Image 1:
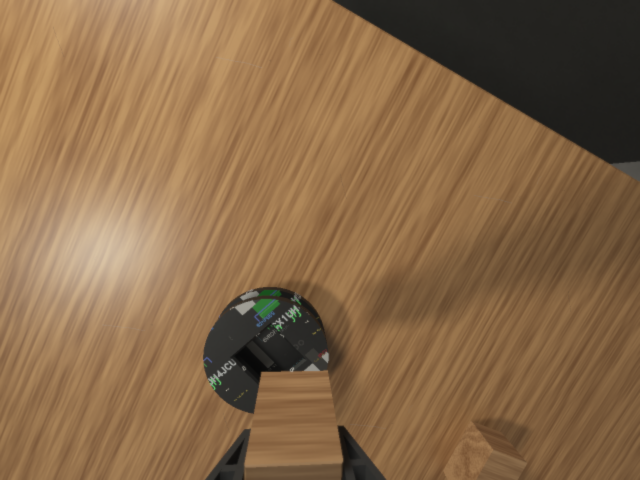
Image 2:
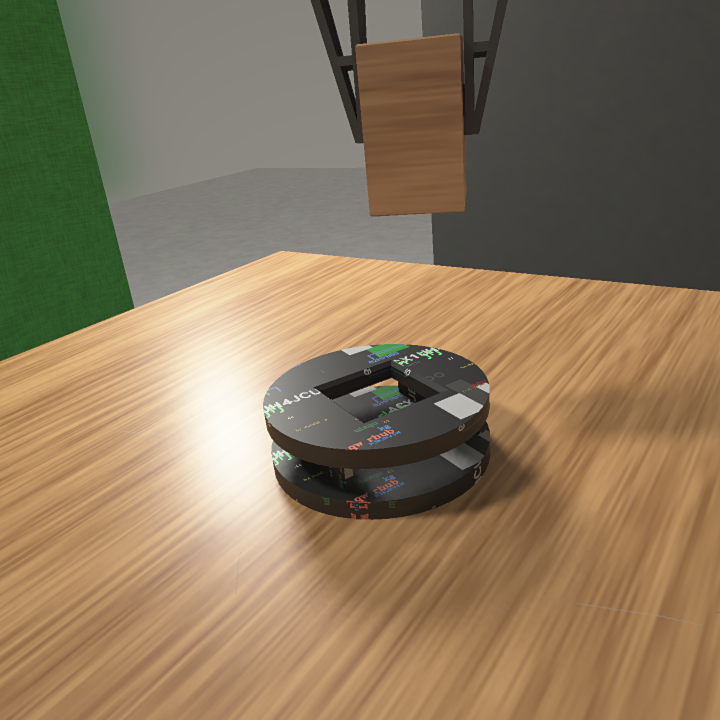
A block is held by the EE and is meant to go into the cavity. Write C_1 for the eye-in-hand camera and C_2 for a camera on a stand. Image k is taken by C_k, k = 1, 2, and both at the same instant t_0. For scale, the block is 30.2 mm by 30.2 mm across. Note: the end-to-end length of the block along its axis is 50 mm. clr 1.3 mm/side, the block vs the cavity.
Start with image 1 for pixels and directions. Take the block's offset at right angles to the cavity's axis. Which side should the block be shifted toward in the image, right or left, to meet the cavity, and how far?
Left, 16.4 mm
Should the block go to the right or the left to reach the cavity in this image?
The left
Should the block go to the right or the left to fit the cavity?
It should go to the left.
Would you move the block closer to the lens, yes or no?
No
